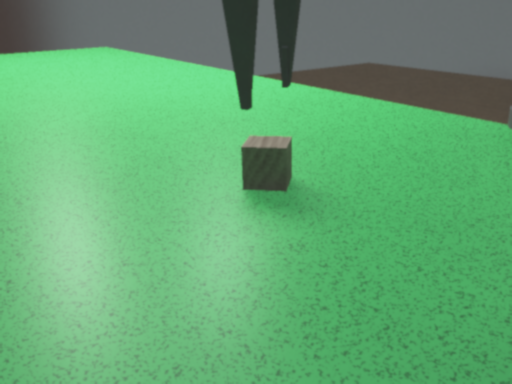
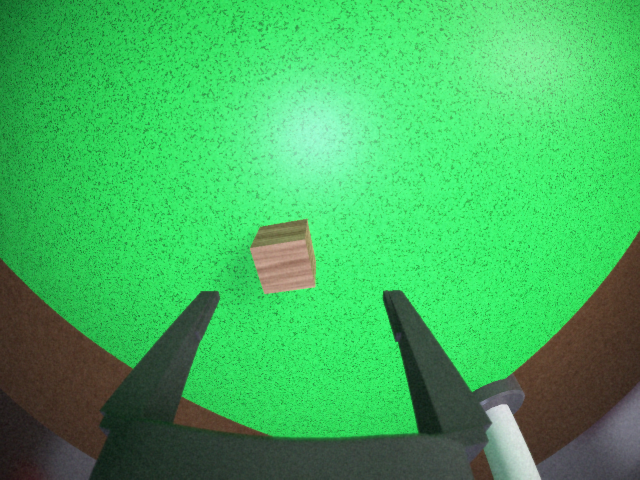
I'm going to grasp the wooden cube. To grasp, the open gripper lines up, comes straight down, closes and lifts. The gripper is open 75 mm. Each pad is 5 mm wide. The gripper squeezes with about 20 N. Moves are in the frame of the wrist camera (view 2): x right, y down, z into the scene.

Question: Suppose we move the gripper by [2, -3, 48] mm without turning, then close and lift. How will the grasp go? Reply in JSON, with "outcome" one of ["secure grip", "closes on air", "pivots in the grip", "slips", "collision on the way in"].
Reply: {"outcome": "slips"}

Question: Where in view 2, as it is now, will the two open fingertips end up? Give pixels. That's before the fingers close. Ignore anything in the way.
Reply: [247, 276] and [368, 275]

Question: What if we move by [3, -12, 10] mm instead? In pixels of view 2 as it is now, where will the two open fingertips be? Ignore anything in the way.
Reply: [231, 267] and [384, 266]

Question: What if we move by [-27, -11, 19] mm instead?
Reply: [186, 266] and [323, 266]

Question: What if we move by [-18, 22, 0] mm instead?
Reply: [189, 335] and [343, 340]

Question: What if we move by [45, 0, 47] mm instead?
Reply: [317, 281] and [435, 278]

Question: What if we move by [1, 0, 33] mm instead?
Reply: [240, 284] and [372, 283]

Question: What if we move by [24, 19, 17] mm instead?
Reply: [276, 325] and [418, 321]

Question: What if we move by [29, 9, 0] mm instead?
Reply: [281, 315] and [440, 309]

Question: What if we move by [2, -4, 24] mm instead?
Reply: [237, 279] and [377, 278]
